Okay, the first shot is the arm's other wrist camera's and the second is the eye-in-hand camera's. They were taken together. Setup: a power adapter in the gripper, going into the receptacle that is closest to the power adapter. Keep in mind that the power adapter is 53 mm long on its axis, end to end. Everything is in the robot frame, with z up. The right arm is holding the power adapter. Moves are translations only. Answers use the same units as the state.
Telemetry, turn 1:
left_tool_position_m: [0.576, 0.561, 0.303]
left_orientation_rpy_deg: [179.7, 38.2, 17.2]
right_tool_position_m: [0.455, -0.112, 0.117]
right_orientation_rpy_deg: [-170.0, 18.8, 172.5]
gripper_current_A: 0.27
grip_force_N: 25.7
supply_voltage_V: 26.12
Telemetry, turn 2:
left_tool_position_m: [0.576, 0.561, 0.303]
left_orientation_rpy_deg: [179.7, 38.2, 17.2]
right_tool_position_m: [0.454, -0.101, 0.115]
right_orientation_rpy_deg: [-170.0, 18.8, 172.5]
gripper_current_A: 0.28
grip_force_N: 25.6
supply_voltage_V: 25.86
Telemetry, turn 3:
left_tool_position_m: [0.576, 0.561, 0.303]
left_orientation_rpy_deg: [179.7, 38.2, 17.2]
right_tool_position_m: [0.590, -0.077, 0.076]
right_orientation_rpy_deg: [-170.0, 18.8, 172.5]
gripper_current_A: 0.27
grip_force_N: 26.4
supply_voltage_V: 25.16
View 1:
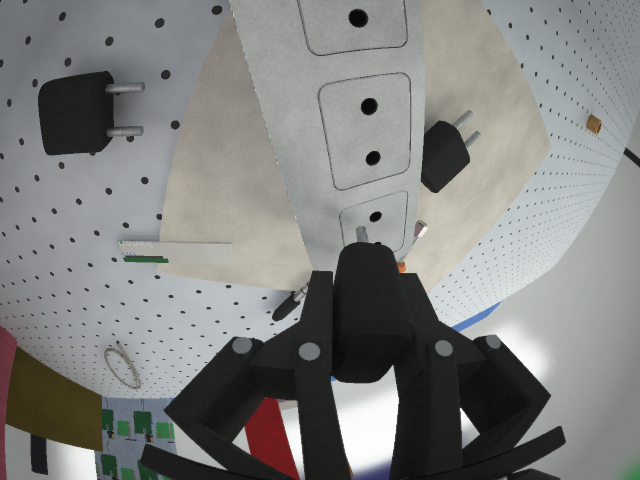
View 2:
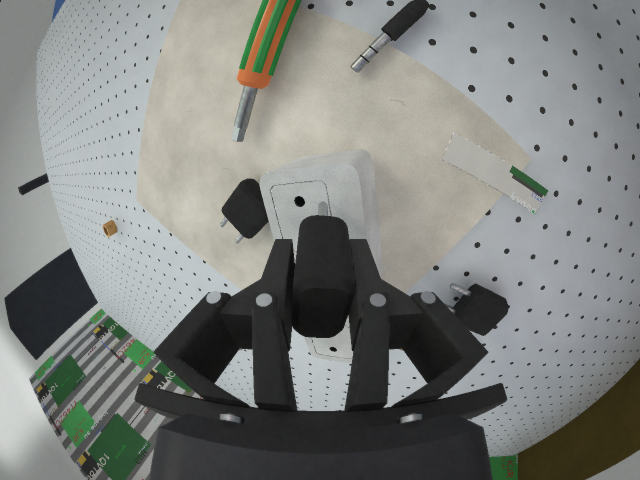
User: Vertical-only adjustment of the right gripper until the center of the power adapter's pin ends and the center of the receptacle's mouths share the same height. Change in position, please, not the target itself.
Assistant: [0.000, 0.000, -0.005]

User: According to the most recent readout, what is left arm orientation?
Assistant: [179.7, 38.2, 17.2]
